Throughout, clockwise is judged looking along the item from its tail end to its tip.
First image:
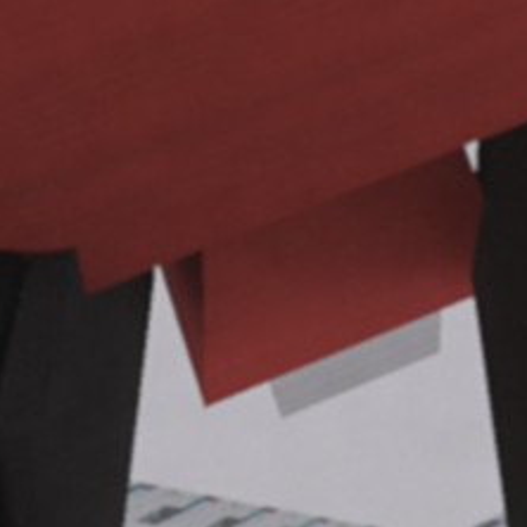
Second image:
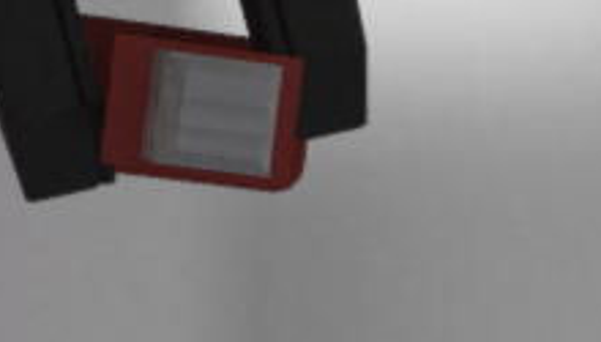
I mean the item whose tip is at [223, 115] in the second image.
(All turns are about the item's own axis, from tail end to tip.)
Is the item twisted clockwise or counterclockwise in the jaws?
Counterclockwise
